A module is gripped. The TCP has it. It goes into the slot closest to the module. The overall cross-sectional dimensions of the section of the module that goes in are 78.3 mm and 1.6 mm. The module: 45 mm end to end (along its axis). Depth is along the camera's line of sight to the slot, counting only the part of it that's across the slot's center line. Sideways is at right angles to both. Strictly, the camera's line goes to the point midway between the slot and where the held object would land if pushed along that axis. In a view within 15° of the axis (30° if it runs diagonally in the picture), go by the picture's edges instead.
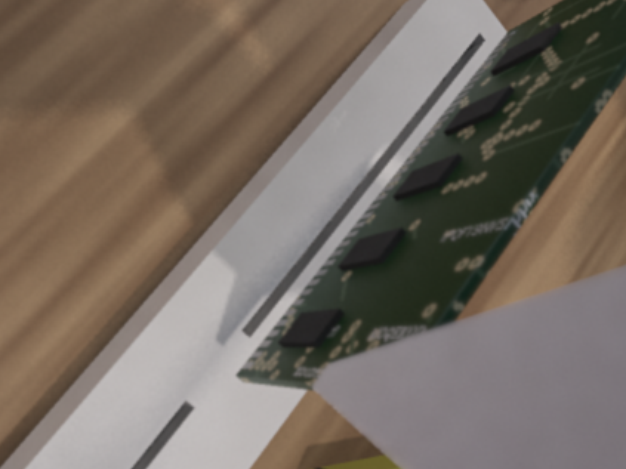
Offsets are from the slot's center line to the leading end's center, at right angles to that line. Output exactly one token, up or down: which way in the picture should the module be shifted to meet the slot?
up

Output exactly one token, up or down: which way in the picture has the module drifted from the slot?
down

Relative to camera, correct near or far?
Far

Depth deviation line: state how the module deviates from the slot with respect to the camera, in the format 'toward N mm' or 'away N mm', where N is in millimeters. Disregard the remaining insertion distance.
toward 9.1 mm

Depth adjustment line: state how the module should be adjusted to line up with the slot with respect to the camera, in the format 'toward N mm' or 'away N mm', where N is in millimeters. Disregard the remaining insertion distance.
away 9.1 mm

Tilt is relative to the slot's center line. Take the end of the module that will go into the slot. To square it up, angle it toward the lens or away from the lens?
Toward the lens

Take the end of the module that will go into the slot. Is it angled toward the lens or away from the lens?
Away from the lens
